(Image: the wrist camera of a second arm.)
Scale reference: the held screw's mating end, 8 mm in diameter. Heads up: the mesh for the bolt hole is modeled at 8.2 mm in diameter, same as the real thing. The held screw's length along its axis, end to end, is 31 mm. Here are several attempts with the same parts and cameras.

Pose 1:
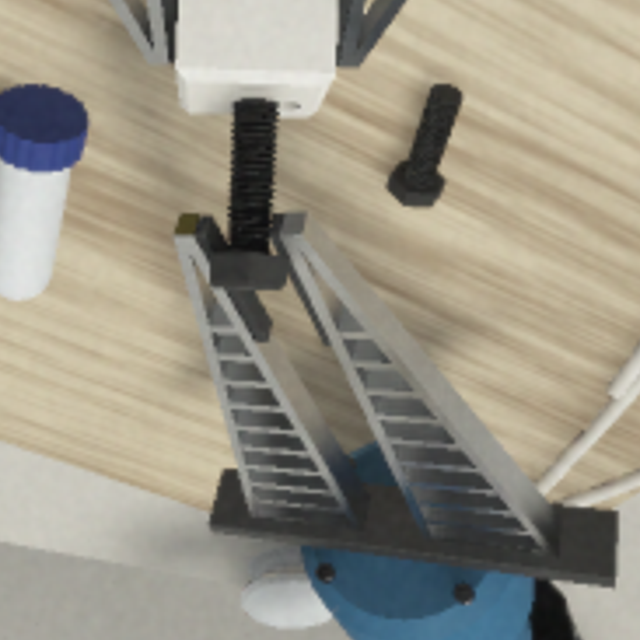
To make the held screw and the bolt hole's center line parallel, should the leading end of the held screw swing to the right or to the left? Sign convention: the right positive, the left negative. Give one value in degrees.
-0.5
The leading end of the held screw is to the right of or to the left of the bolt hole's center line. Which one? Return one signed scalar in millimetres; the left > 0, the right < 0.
+4
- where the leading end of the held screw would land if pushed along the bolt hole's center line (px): x=256, y=93

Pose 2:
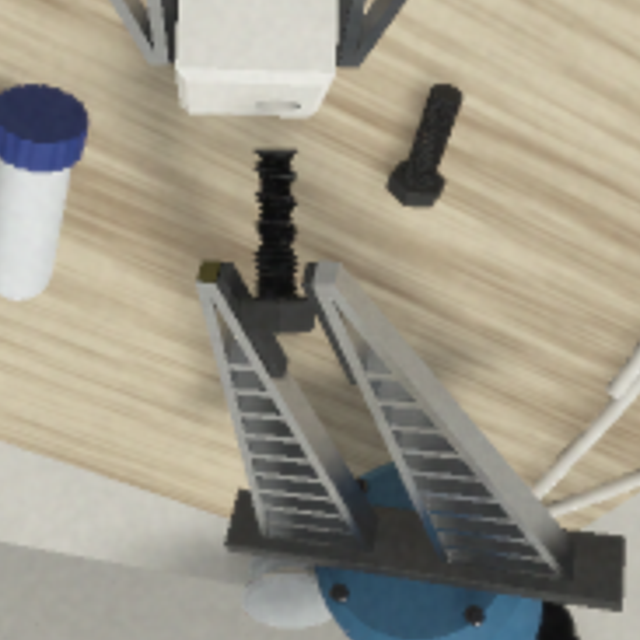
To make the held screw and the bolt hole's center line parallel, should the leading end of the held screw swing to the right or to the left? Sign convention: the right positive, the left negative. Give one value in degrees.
+2.7
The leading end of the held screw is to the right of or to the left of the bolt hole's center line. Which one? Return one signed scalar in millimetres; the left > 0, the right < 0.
0
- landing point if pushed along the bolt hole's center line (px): x=277, y=100

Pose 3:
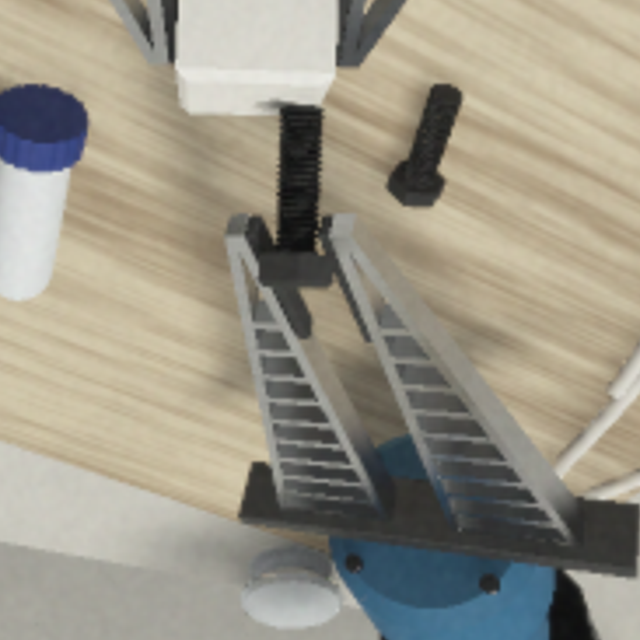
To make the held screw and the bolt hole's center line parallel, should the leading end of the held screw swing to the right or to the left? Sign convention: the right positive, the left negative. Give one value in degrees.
0.0
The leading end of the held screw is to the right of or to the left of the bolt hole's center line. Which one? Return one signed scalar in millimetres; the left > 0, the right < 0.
-4
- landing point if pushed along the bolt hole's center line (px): x=302, y=105

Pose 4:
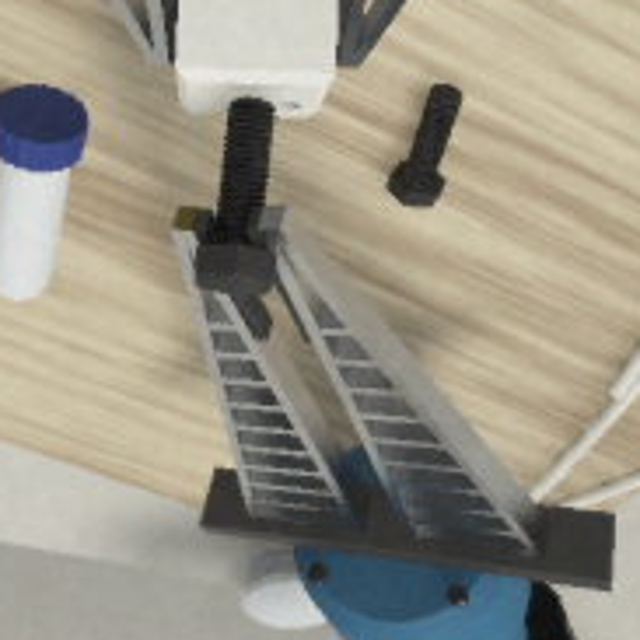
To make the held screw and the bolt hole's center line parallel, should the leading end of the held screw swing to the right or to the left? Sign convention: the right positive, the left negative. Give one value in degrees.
-3.5
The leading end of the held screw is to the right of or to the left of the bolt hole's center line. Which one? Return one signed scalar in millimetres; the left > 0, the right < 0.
+4
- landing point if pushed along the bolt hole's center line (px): x=252, y=92

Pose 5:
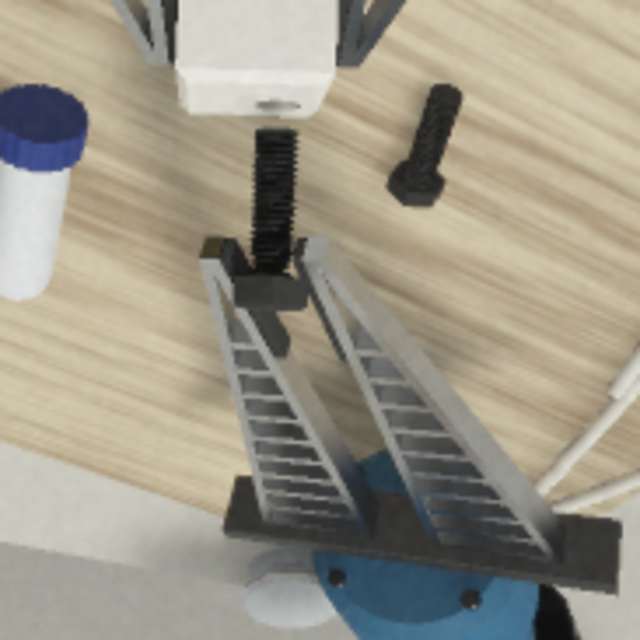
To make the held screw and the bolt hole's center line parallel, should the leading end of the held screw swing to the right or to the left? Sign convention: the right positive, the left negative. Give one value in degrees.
0.0
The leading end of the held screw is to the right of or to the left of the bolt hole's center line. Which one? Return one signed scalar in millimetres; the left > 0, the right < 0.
0
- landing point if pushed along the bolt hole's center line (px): x=277, y=105
